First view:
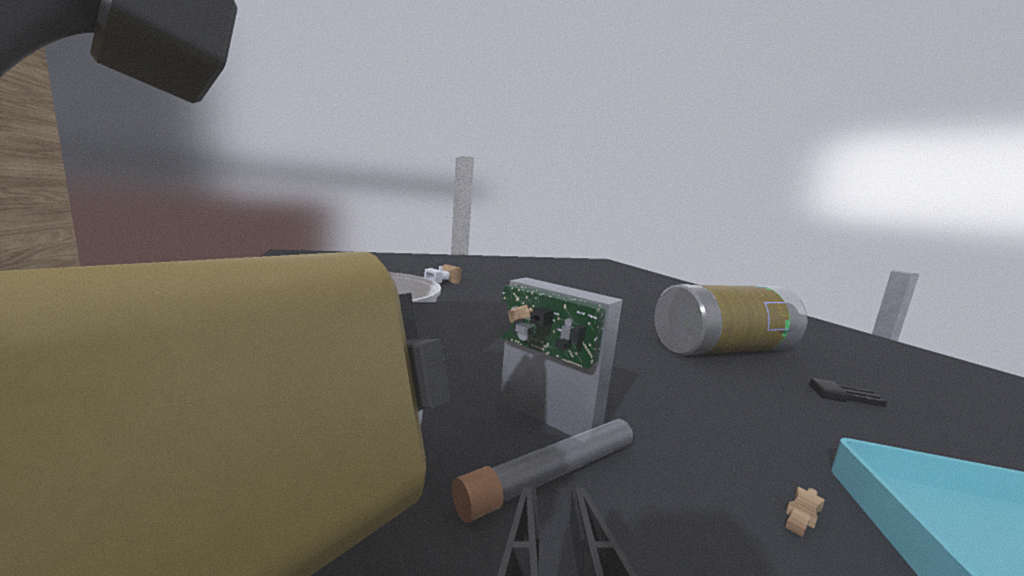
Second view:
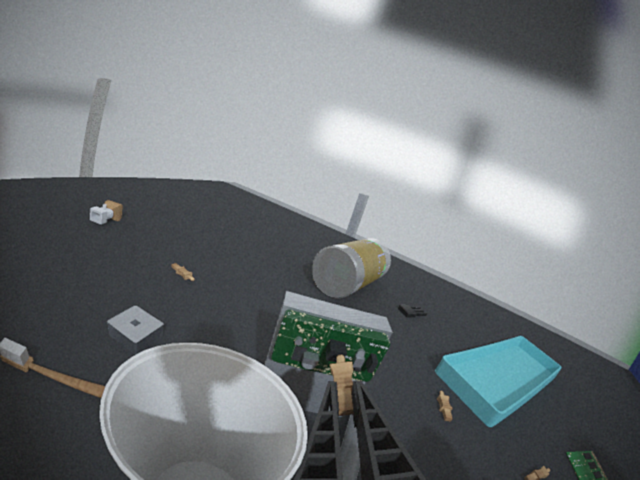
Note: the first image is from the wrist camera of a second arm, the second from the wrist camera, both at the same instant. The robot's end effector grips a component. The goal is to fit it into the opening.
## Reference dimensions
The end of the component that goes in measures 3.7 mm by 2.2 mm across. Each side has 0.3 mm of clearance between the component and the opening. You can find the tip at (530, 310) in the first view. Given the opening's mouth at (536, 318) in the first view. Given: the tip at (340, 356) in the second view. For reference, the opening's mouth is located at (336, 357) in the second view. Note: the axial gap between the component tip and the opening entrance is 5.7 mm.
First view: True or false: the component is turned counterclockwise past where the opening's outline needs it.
True
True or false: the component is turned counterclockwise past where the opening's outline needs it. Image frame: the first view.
True
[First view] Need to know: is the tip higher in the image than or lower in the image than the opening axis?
higher
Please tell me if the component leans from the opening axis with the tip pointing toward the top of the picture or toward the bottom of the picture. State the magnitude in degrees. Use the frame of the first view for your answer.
0°
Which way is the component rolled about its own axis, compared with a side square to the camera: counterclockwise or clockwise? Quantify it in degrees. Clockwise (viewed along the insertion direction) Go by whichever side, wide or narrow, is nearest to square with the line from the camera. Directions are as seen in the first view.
Unclear from this view: somewhere between 13° clockwise and 28° counterclockwise. A closer look or another angle would help.
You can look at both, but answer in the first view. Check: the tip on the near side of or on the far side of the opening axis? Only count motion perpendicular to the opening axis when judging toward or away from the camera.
near side
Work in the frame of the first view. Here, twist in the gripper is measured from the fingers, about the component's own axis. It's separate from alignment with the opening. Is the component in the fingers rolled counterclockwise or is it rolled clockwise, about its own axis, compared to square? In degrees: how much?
Unclear from this view: somewhere between 2° counterclockwise and 35° counterclockwise. I'd look again from closer, or from another side.
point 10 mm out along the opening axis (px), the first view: (525, 321)
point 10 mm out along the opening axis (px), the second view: (337, 369)
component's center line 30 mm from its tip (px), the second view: (344, 400)
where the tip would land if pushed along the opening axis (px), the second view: (339, 349)
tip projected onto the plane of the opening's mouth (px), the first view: (537, 308)
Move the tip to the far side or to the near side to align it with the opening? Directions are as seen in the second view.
far side
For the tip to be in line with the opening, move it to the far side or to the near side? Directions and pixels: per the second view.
far side
